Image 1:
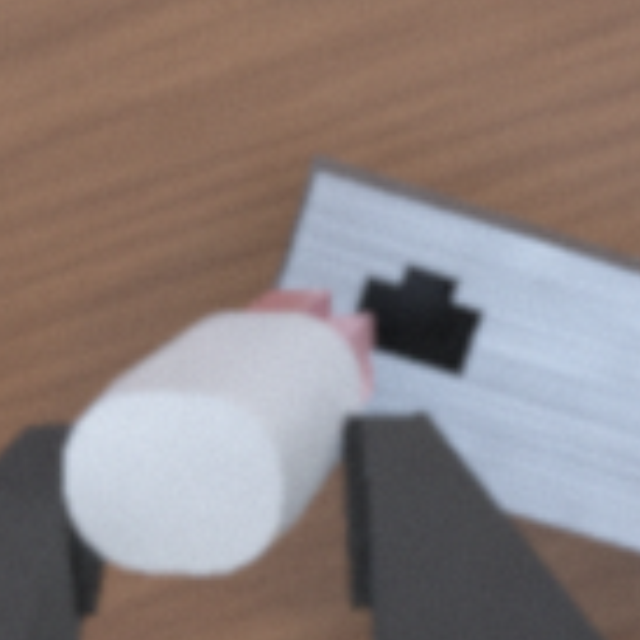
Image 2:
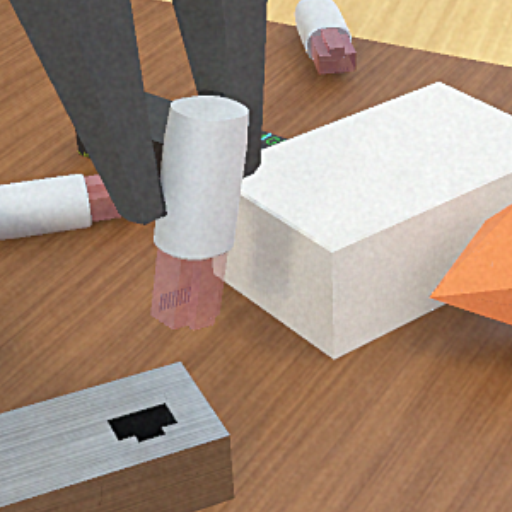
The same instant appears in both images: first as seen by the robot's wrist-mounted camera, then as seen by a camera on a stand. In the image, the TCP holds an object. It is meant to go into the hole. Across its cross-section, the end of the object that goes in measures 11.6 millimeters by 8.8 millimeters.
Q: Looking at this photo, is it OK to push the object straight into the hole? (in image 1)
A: No. Swing the object's tail end 12° to the right, pivoting on its tip. Twist it 20° clockwise, as seen from its tail end. Move the object 11 mm to the right and 2 mm toward the bottom of the picture. Then guide it straight in.

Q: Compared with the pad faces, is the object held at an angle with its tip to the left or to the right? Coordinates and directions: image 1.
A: right
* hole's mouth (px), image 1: (414, 326)
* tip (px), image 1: (305, 352)
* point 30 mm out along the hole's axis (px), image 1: (442, 404)
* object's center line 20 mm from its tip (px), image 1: (251, 405)
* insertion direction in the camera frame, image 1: [0.00, -0.22, 0.98]
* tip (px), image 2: (185, 316)
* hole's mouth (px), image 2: (142, 421)
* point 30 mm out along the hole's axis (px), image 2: (127, 293)
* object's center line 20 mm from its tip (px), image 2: (196, 220)
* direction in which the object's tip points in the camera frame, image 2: [-0.15, 0.88, 0.45]
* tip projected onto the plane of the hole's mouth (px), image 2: (193, 402)
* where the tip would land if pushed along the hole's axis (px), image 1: (303, 304)

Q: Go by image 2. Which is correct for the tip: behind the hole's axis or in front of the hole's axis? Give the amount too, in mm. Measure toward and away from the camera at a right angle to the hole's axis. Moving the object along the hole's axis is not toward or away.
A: 4 mm behind

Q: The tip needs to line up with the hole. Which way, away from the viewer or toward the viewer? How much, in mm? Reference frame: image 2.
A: 4 mm toward
